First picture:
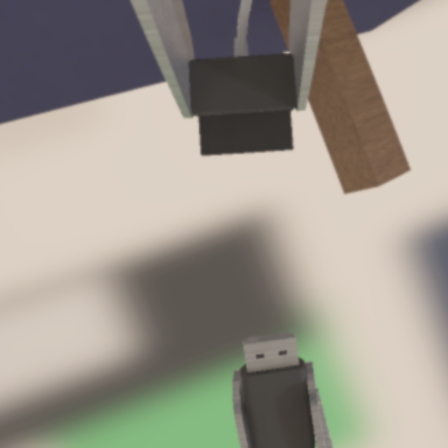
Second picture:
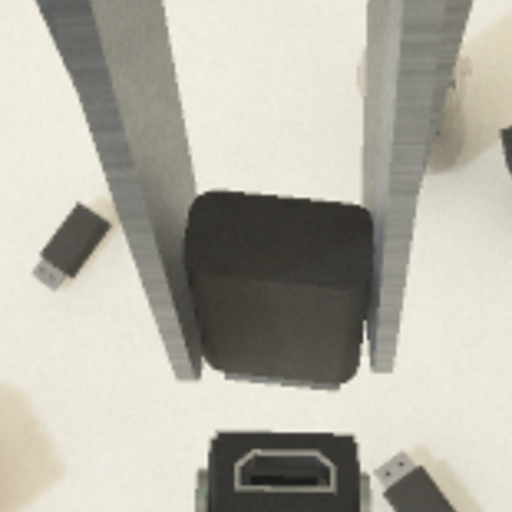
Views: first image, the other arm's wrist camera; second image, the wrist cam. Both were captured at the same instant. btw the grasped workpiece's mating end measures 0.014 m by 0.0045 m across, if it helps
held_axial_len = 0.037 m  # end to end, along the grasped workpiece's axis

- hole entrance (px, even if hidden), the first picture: (247, 152)
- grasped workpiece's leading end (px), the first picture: (268, 337)
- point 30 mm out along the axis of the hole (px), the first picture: (256, 265)
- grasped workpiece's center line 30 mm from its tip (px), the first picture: (281, 427)
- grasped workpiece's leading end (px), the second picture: (284, 369)
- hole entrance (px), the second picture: (285, 471)
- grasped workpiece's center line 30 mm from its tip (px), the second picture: (280, 269)
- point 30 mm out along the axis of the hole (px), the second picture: (291, 418)
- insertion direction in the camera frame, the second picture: [-0.10, 0.39, 0.92]
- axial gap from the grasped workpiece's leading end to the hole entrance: 50.9 mm
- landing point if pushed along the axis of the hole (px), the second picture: (275, 471)
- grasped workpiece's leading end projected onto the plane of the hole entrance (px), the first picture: (254, 152)

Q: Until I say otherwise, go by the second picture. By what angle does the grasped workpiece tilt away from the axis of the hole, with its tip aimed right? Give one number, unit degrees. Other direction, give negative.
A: 2

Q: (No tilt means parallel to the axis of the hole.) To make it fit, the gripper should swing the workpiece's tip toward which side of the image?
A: Left

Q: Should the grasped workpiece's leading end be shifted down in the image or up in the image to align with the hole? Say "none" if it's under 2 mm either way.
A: none
